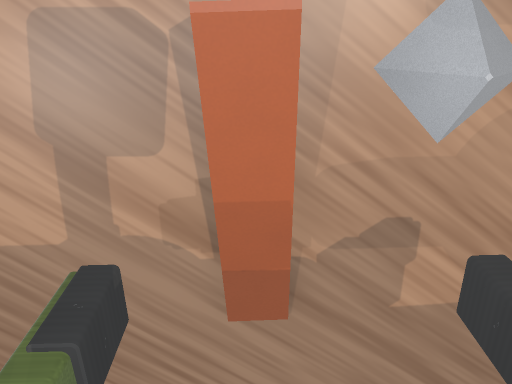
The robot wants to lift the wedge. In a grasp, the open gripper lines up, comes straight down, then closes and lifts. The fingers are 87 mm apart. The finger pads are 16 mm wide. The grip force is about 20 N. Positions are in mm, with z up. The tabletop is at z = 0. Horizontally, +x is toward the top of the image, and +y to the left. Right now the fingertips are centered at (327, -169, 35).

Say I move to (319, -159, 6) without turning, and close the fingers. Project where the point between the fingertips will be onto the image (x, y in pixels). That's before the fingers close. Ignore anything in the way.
(252, 258)

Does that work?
Yes.

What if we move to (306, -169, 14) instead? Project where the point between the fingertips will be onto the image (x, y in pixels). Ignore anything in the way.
(284, 304)

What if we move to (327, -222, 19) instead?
(463, 254)
